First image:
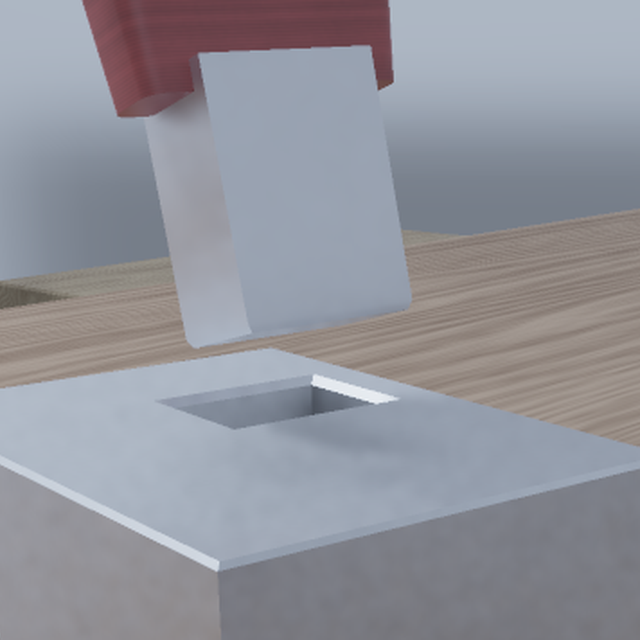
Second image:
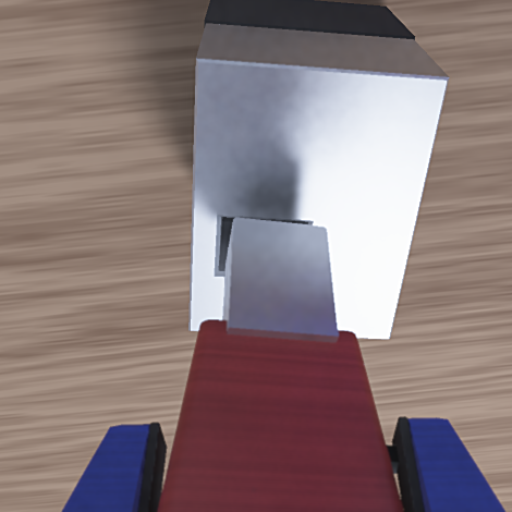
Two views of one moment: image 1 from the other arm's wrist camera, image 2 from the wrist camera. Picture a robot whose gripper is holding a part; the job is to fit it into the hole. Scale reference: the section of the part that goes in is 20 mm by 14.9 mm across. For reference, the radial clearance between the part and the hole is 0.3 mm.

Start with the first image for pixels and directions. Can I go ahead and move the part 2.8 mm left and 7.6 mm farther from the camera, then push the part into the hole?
Not yet. Tilt the part's rear end 8 degrees right and 13 degrees closer to the camera, pivoting on its tip. Roll it 4 degrees counterclockwise, as seen from its rear end. Then make that move, and guide it straight in.
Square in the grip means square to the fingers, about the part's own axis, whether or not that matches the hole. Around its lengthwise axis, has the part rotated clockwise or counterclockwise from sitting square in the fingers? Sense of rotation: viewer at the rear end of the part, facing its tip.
clockwise
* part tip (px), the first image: x=299, y=329
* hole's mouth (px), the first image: x=276, y=399
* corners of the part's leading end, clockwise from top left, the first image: x=193, y=348, x=252, y=333, x=408, y=309, x=341, y=325
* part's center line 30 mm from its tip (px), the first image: x=248, y=39
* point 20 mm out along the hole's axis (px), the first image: x=270, y=219
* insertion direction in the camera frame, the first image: [0.01, 0.92, 0.38]
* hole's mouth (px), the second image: x=262, y=249
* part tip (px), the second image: x=274, y=243
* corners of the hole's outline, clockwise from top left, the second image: x=221, y=219, x=309, y=223, x=302, y=277, x=218, y=273
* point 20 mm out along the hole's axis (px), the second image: x=264, y=303
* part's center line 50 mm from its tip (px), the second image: x=279, y=484
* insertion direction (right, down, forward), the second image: [-0.04, -0.46, 0.89]
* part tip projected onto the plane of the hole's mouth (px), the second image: x=273, y=221
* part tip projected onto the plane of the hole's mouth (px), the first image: x=302, y=414
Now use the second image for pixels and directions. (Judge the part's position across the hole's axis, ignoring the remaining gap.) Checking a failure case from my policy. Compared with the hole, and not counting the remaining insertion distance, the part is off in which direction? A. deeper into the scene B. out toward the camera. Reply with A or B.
B
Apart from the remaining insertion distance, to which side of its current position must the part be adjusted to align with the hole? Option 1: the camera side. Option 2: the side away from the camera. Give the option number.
2
